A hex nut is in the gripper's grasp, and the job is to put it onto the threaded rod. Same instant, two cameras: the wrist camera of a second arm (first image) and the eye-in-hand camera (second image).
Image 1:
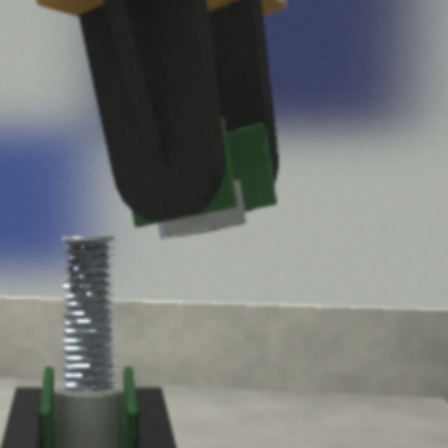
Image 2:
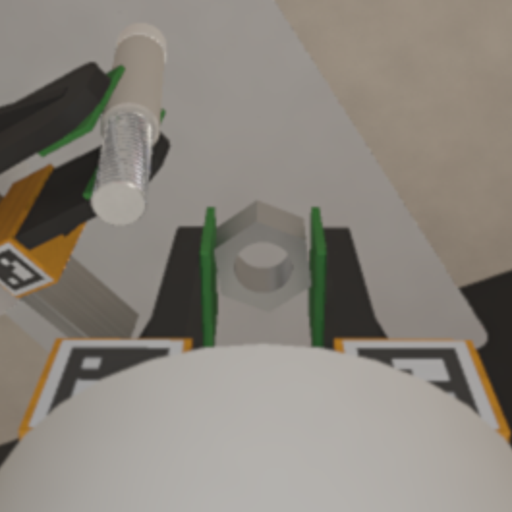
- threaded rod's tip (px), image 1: [88, 237]
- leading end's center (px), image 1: [202, 232]
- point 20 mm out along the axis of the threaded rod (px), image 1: [88, 124]
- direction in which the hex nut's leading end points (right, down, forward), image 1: [0.17, 0.99, 0.03]
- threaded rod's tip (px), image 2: [119, 204]
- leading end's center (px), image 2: [263, 244]
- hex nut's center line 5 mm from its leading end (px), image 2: [263, 257]
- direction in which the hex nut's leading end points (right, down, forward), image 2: [0.01, -0.37, 0.93]
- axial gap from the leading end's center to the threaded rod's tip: 1.5 mm
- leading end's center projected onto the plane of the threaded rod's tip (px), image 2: [262, 239]
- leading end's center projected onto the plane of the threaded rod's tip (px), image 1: [202, 239]
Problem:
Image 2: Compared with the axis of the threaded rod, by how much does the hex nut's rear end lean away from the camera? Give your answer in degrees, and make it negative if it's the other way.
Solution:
-8
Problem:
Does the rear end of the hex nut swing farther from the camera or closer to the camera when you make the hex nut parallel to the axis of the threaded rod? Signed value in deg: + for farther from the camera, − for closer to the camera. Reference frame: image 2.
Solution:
+8
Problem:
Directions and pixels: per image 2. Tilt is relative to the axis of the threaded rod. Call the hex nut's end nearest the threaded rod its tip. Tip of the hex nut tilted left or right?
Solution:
Right
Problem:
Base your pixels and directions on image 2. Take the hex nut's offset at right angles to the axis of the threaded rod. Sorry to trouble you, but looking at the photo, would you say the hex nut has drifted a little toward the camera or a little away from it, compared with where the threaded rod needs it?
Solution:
away
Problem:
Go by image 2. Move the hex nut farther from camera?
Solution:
No
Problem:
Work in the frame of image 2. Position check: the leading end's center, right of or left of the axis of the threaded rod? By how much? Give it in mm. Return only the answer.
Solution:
right, 26.0 mm
